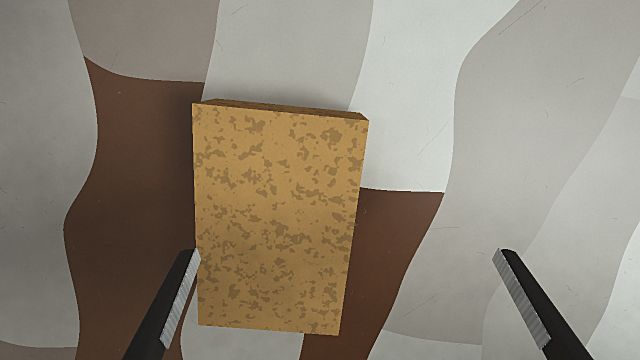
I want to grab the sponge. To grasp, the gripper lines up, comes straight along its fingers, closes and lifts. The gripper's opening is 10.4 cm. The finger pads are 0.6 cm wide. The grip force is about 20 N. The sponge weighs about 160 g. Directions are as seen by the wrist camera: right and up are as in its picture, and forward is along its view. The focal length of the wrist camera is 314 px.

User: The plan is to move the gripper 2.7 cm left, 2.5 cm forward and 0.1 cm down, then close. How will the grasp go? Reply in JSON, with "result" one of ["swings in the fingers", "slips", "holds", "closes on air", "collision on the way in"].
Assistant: {"result": "holds"}

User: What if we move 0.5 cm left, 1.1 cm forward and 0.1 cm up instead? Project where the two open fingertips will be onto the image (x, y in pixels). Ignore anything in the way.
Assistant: (197, 244) and (466, 244)

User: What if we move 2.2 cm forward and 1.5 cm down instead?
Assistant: (219, 275) and (465, 275)

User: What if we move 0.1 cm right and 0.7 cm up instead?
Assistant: (203, 233) and (498, 233)

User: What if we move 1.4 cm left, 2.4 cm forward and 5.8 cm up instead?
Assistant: (187, 105) and (430, 106)

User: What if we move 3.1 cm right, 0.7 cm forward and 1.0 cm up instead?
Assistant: (290, 221) and (567, 221)
